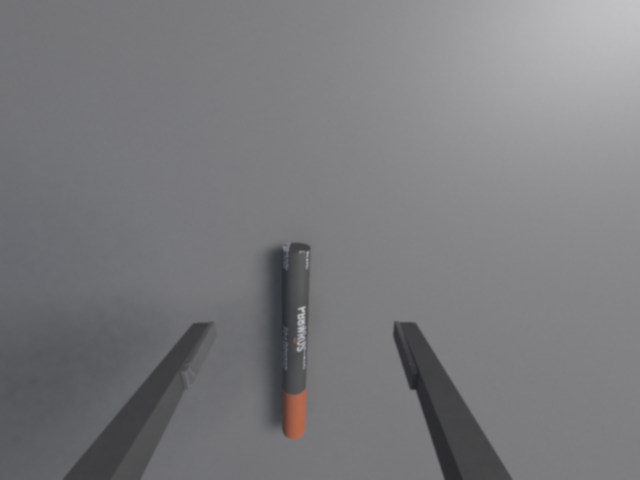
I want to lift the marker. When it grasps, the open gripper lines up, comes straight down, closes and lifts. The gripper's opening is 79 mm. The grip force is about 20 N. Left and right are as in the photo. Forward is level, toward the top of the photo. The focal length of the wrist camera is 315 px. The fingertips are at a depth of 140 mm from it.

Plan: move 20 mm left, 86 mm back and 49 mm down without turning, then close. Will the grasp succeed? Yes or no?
Yes

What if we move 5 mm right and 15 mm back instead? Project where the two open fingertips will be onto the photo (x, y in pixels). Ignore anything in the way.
[230, 354] and [402, 354]
